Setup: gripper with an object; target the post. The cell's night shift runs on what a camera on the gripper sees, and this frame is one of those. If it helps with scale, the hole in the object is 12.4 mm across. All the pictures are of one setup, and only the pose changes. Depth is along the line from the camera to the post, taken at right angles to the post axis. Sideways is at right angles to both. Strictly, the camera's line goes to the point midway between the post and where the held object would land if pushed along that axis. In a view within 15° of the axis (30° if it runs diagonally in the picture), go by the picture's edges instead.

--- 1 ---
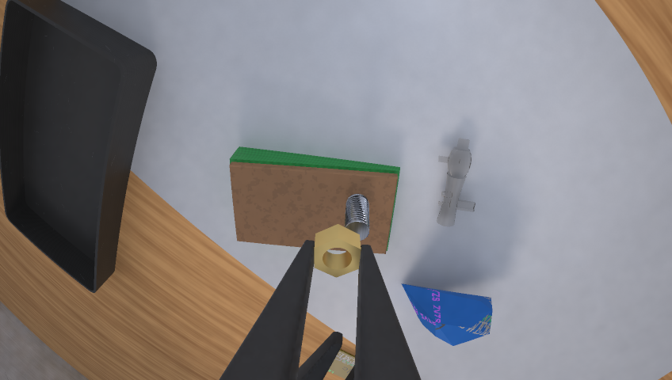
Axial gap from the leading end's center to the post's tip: 8.6 mm

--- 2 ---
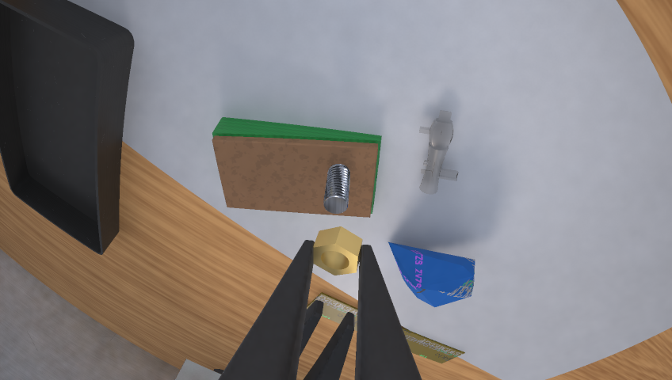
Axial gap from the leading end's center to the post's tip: 19.7 mm

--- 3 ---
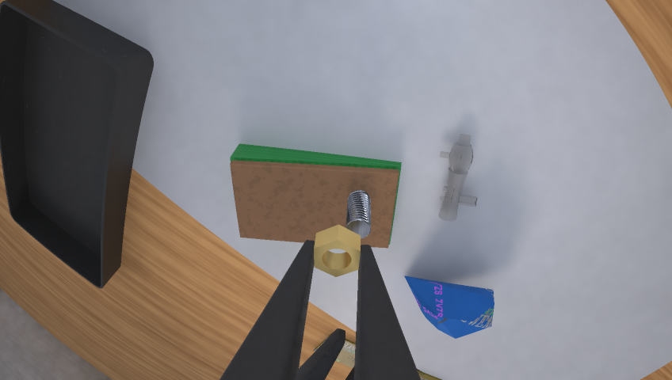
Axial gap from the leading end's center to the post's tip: 9.6 mm

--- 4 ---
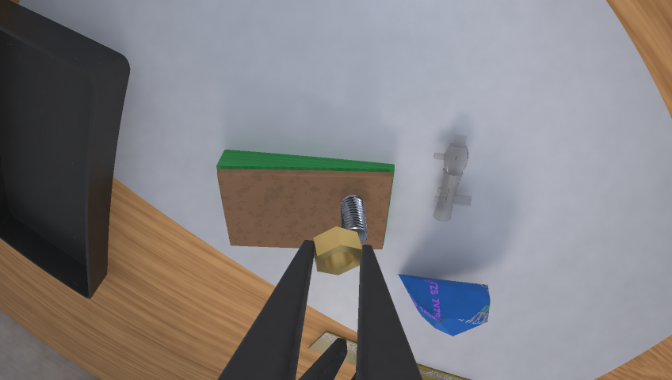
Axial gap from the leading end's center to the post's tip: 3.9 mm

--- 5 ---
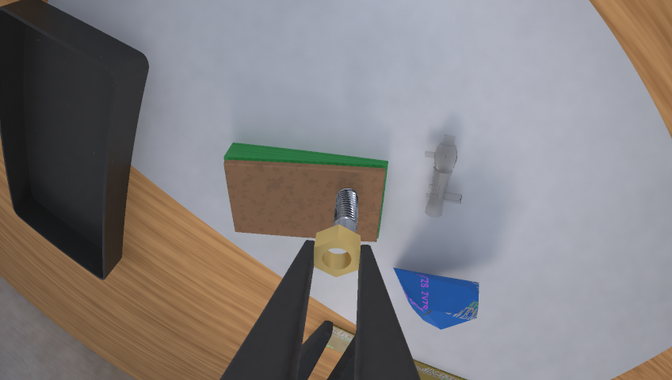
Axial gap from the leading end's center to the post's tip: 16.8 mm

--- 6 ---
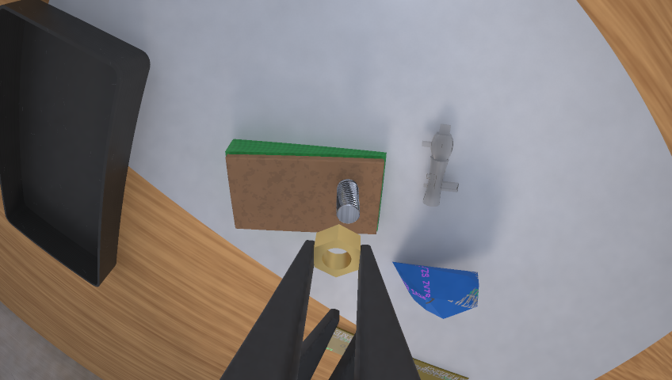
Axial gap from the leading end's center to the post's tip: 23.1 mm

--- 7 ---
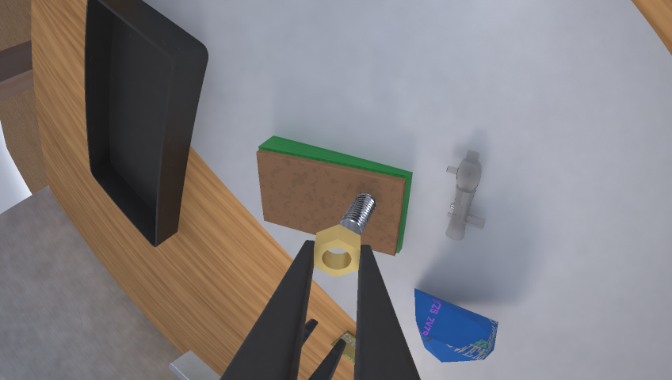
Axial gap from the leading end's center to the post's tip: 14.7 mm

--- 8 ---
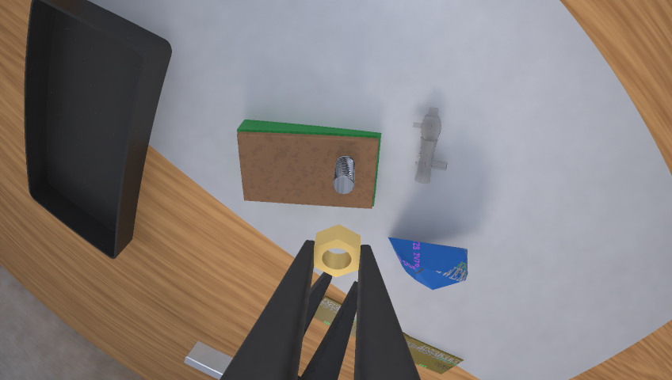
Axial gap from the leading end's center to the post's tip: 49.6 mm
